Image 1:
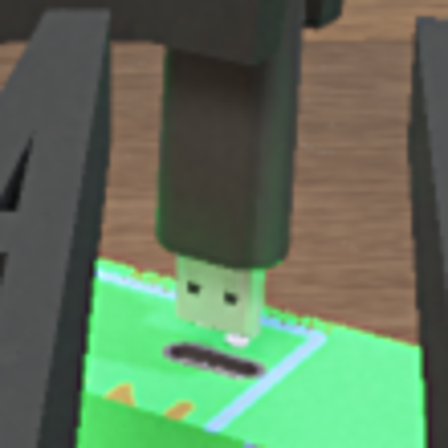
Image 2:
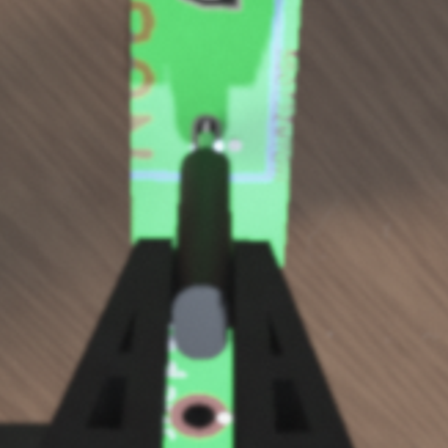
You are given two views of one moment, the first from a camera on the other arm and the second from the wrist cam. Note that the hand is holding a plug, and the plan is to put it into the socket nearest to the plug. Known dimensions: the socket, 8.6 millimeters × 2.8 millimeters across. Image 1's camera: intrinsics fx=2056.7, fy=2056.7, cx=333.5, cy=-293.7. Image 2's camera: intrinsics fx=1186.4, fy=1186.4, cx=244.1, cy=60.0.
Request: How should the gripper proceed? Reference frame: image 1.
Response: It's lined up and straight, so push it straight in.

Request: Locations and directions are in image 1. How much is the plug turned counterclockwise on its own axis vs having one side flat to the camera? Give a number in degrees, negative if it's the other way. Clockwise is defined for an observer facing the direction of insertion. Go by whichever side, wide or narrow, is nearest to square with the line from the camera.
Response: -27.9
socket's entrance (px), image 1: [214, 361]
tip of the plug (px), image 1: [217, 324]
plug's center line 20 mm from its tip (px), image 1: [229, 105]
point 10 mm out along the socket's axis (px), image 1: [220, 252]
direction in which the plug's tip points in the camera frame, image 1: [-0.06, 0.99, 0.14]
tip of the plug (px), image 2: [206, 156]
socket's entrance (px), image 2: [206, 143]
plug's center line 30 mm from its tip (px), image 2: [202, 285]
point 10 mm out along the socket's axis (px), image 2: [205, 180]
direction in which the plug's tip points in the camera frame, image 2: [-0.02, -0.45, 0.89]
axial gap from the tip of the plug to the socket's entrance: 3.4 mm
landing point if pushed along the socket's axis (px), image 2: [206, 144]
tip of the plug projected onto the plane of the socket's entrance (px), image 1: [214, 361]

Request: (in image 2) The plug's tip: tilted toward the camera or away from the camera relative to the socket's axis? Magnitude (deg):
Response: 0.0°
